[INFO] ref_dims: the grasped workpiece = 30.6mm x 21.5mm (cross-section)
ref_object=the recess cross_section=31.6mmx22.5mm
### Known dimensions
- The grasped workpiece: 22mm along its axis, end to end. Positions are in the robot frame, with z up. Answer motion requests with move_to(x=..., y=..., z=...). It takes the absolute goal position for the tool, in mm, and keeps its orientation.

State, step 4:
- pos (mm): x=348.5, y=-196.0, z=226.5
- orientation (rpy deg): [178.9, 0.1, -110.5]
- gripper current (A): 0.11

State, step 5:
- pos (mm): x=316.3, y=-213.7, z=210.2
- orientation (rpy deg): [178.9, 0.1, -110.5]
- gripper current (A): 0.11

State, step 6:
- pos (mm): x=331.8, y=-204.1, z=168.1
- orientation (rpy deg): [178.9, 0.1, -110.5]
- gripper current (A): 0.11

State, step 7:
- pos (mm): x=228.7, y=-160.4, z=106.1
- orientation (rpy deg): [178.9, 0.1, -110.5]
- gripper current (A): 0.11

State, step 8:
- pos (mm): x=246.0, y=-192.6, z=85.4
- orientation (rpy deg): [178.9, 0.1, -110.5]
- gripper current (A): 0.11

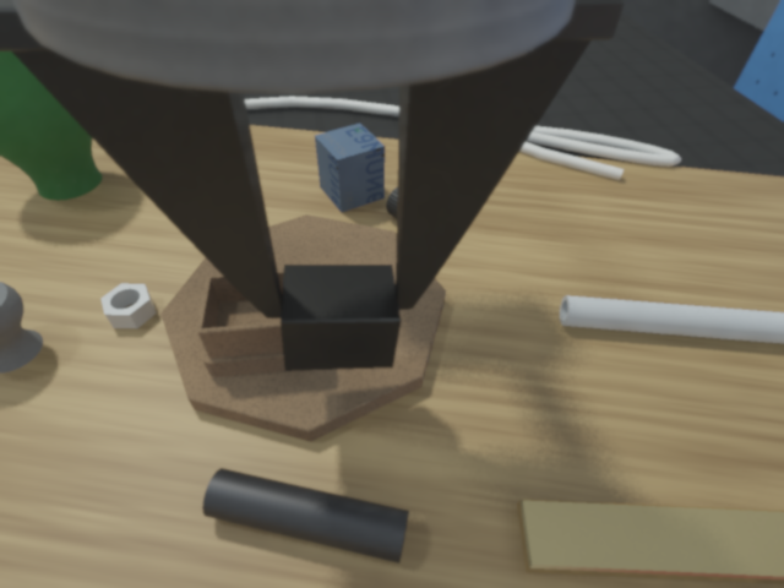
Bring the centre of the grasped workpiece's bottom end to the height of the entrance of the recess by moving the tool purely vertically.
move_to(x=246.0, y=-192.6, z=82.9)
